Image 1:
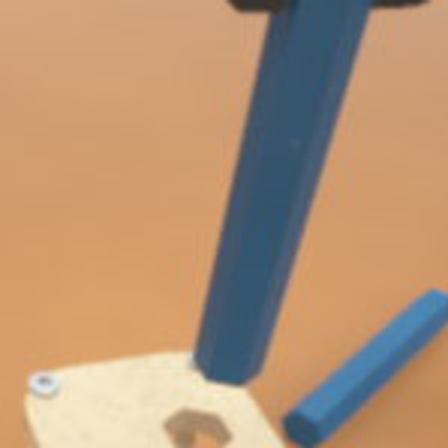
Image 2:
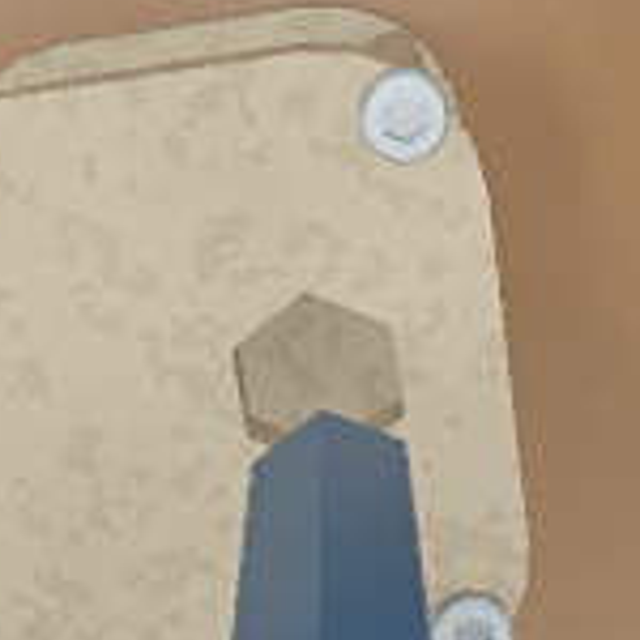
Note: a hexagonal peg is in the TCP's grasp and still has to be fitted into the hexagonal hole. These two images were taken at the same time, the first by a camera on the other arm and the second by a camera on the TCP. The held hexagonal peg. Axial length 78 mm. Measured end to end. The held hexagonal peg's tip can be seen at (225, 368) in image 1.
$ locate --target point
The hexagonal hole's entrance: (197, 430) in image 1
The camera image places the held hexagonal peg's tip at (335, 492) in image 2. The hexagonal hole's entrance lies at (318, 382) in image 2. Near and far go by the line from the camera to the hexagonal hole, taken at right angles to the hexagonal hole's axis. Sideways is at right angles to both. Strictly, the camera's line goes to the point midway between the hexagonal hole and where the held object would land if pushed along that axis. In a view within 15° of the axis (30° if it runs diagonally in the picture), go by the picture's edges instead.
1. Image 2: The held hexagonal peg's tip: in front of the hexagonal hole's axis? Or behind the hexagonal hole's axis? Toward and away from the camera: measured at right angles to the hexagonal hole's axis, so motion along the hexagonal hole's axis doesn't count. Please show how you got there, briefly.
Image 2: tip at (335, 492), hexagonal hole at (318, 382)
Image 1: tip at (225, 368), hexagonal hole at (197, 430)
Let g be the gap along the axis, d the offset away from image 2's camera, and s the offset to the right in image 2
s ≈ 1.3 mm
In image 2 it looks 7.6 mm out along the axis: 0.27 g + 0.96 d - 0.02 s = 7.6
In image 1 it looks 12.3 mm out along the axis: 0.74 g - 0.62 d + 0.26 s = 12.3
Solving: g = 18.5 mm, d = 2.7 mm
Final answer: behind
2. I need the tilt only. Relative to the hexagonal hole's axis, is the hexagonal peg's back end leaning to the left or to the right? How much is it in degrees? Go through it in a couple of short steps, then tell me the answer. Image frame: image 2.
Tip at (335, 492)
20 mm back along its center line: (336, 596)
If it were straight, that would be at (335, 596)
The difference has a component of 1.1 px to the right
At about 16.19 px/mm, that's 1.1 / 16.19 = 0.1 mm
Its back end leans asin(0.1 / 20) = 0° that way
Final answer: 0°
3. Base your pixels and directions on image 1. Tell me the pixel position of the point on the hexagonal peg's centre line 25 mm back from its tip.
(256, 250)
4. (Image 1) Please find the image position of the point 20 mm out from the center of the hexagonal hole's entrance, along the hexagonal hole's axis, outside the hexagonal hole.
(216, 353)
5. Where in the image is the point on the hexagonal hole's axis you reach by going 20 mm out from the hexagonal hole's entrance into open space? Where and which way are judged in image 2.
(316, 461)
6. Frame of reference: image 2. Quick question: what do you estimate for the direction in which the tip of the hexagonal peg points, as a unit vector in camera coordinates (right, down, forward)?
[-0.01, -0.41, 0.91]
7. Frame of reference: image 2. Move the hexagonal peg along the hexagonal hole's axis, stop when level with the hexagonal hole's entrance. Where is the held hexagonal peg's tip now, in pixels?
(335, 416)
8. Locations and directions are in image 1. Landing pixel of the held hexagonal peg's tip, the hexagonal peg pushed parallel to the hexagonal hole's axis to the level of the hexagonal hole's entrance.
(207, 440)
